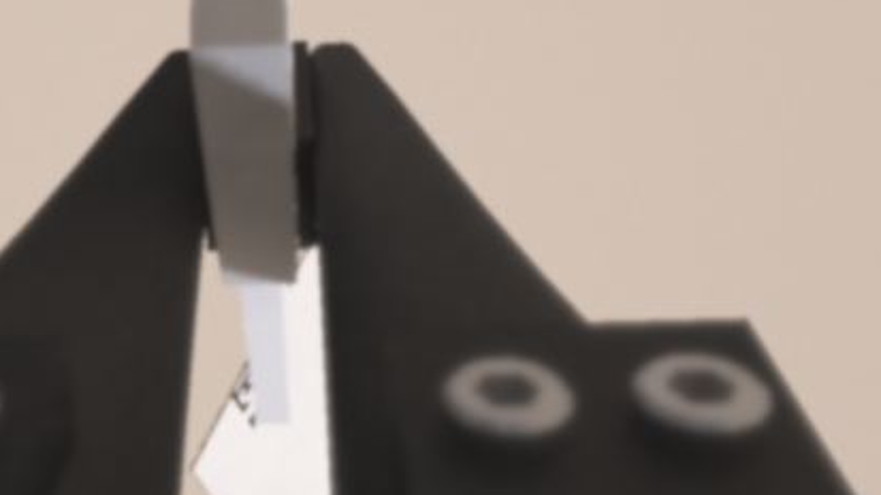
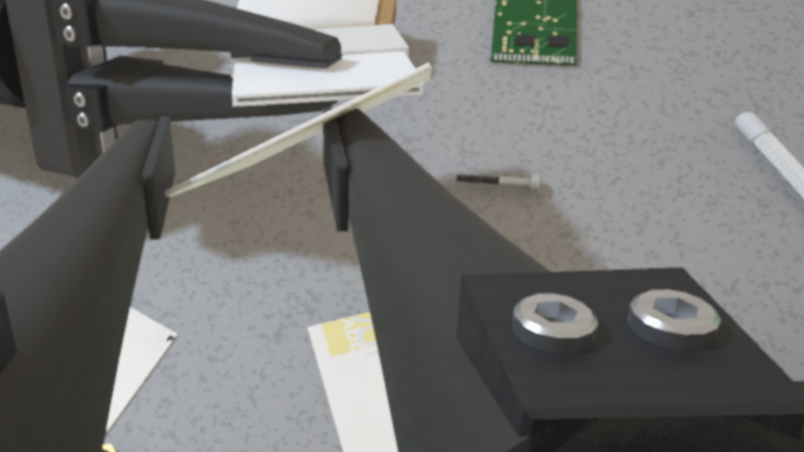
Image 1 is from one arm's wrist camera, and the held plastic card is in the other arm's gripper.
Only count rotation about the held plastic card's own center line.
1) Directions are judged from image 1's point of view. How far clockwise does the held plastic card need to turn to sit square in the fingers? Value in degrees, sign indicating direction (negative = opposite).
-23
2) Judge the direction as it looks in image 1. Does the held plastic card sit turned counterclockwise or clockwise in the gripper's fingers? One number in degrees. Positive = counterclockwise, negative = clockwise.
-23
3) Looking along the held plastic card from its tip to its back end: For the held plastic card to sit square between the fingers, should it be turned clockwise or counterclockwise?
counterclockwise
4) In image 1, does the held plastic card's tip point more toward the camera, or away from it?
toward
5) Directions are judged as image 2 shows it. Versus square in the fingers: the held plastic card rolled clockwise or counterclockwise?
counterclockwise
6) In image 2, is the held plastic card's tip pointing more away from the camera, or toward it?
away
